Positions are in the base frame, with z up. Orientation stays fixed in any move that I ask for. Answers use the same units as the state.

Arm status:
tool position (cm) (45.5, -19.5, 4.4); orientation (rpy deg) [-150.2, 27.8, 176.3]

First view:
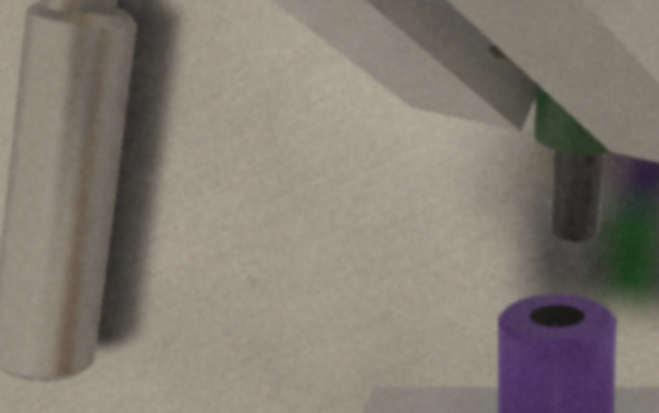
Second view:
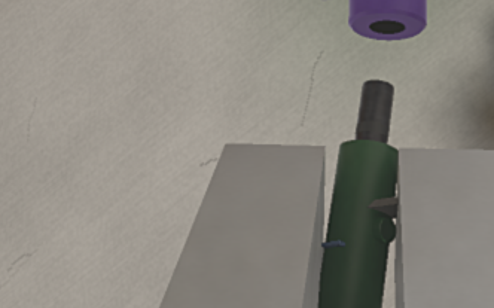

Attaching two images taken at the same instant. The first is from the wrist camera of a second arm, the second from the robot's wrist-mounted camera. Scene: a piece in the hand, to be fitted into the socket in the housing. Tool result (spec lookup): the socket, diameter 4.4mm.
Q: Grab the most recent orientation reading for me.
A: [-150.2, 27.8, 176.3]
